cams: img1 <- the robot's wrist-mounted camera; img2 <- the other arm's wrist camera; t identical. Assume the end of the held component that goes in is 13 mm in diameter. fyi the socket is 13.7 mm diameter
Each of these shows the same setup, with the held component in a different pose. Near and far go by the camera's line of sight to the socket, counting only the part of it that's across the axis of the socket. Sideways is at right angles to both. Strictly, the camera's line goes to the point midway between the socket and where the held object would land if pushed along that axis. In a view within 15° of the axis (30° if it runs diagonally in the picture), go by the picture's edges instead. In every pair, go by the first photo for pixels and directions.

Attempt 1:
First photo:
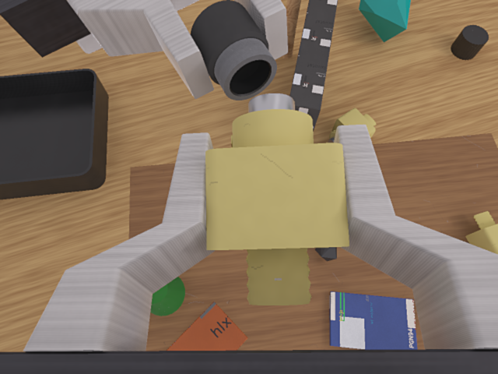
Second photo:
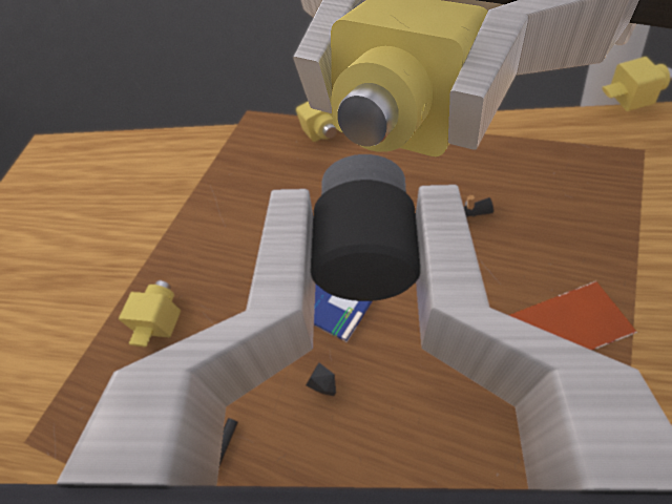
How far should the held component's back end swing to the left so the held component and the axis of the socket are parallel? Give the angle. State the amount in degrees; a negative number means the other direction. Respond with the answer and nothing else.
-28

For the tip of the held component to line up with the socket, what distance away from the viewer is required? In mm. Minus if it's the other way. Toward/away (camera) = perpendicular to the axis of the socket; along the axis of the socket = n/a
4.9

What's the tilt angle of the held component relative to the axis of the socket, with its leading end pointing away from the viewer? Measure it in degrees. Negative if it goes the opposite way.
-7

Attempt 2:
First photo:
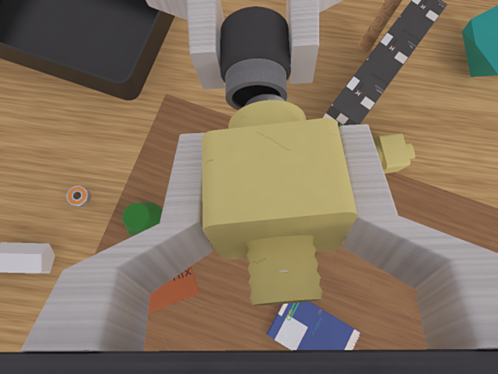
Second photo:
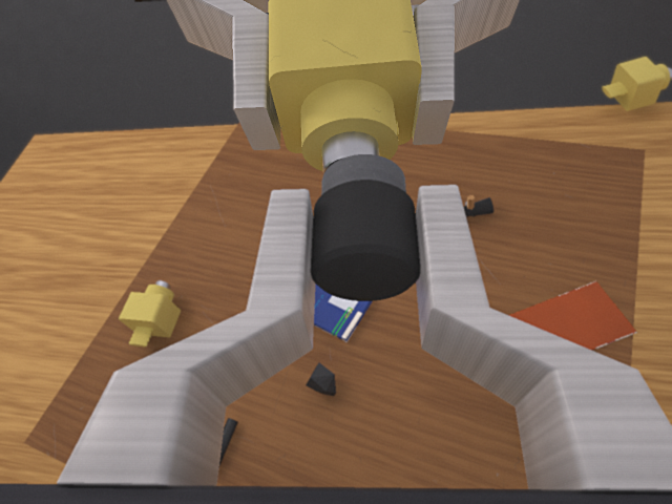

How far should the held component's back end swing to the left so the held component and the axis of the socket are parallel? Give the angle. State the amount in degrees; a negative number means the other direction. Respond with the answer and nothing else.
3

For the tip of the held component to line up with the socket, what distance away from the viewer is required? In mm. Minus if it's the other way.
0.1

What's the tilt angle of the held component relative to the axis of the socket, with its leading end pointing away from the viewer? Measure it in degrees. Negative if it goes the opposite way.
11

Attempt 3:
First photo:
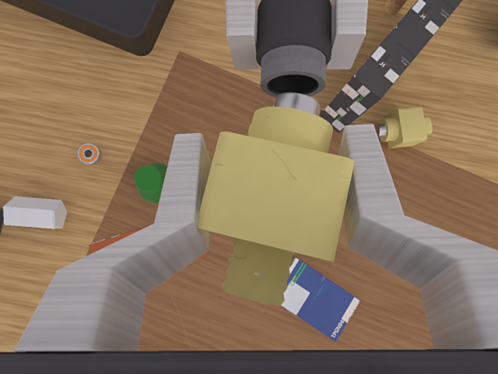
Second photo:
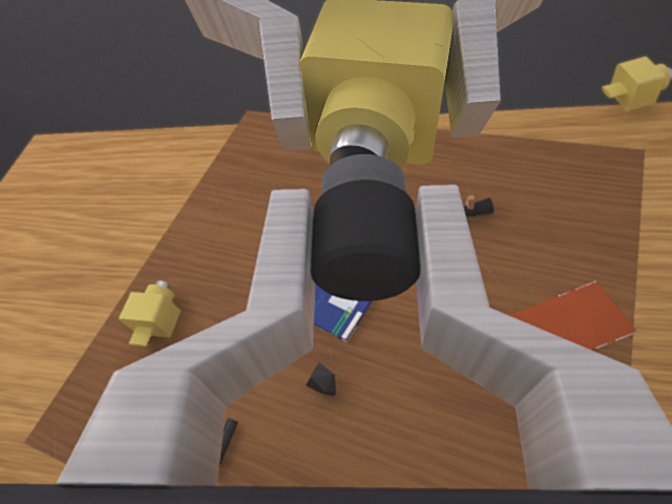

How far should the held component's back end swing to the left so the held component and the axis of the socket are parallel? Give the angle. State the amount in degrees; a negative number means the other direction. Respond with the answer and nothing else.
-12

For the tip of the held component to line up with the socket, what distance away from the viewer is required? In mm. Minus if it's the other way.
0.4

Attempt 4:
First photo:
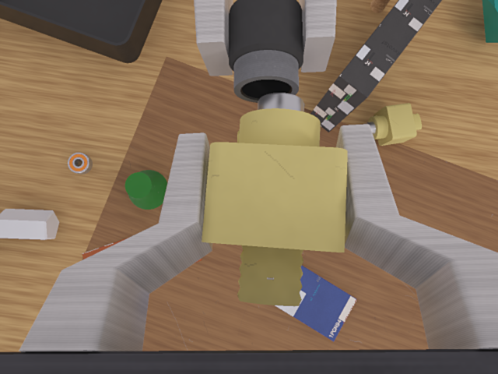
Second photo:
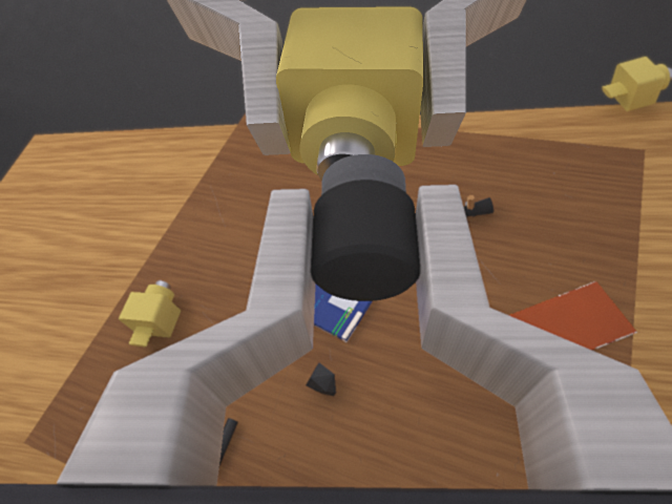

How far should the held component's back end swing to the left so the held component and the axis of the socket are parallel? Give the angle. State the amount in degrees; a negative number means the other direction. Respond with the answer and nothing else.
-4

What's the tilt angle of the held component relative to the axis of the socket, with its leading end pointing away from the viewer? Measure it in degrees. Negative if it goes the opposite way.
0

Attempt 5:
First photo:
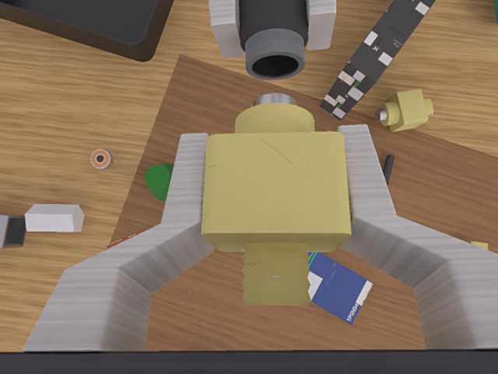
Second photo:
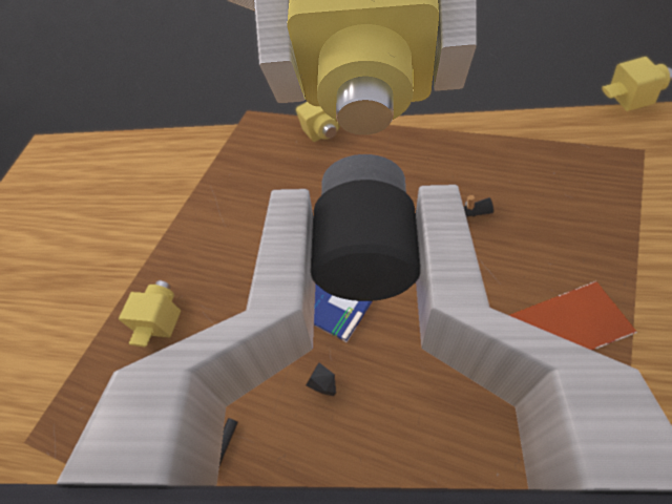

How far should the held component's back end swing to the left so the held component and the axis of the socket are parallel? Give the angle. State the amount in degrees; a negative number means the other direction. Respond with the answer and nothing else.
-2

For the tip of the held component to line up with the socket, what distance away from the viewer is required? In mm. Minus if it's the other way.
5.7

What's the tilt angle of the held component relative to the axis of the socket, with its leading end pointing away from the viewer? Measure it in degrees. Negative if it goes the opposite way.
10

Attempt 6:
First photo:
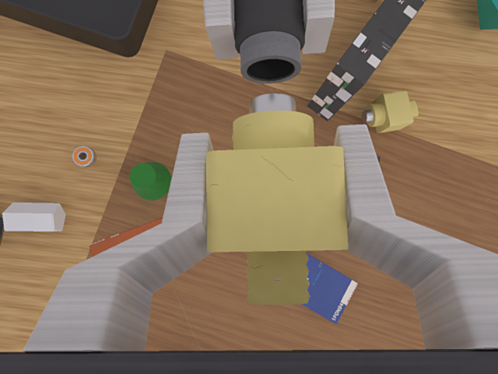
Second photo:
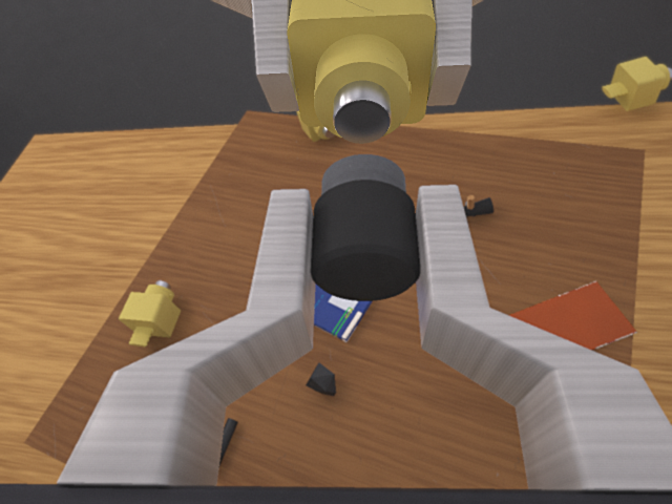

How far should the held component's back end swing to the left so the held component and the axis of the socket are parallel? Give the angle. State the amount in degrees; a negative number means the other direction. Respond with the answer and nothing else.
0

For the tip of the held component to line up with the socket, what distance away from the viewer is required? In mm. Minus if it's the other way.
6.4

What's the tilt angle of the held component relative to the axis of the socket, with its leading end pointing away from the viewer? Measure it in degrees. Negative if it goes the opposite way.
-1
